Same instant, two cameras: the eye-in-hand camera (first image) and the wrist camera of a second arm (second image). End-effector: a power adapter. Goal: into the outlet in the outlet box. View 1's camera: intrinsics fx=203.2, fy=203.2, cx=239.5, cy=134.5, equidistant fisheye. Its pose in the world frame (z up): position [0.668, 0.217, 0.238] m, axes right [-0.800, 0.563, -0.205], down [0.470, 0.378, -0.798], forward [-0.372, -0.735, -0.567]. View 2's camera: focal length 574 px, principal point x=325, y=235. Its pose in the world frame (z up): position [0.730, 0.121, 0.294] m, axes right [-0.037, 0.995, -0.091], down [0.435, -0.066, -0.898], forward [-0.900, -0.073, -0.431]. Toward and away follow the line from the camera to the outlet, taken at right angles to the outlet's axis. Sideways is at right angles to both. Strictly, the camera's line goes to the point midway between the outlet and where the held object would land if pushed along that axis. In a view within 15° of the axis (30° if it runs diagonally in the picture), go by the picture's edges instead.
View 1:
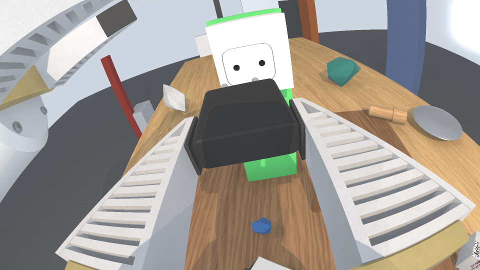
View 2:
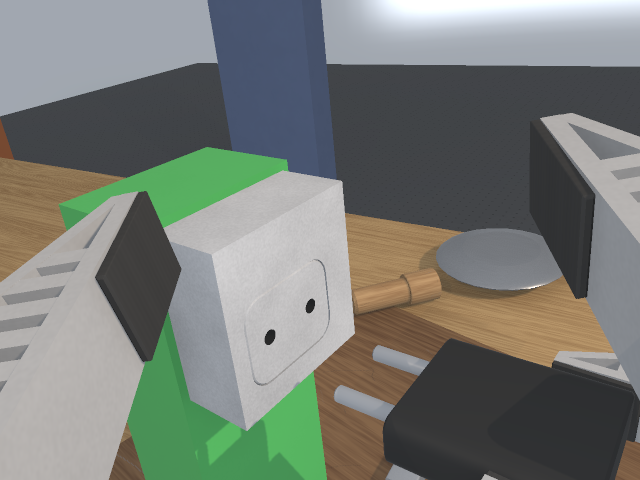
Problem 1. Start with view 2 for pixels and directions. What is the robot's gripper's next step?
Move the power adapter 6.5 mm up in the image and 4.1 mm away from the camera. Then slide it straight in.
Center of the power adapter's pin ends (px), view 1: x=239, y=83
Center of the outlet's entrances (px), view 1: x=249, y=65
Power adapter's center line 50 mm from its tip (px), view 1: x=244, y=127
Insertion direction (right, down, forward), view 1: [0.00, -0.58, 0.81]
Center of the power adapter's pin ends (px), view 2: x=357, y=371
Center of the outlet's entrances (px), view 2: x=291, y=321
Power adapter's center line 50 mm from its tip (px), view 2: x=550, y=442
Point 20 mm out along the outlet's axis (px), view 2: x=344, y=340
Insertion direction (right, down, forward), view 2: [-0.79, -0.20, 0.58]
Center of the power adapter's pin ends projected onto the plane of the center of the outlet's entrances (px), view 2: x=275, y=338
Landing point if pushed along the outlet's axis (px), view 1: x=239, y=69
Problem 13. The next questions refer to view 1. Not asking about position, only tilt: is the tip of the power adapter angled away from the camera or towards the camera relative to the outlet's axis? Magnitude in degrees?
Away, 0.3°
